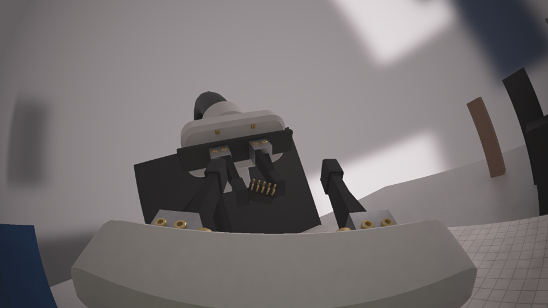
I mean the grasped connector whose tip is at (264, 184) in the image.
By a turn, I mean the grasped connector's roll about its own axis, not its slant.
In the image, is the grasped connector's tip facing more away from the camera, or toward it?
Toward
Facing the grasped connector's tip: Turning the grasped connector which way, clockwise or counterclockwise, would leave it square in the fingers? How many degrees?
30° counterclockwise
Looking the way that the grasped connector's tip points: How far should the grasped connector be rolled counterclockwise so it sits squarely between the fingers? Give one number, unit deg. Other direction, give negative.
-30
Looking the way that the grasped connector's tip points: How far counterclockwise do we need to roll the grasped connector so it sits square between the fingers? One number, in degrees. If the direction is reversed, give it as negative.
-30
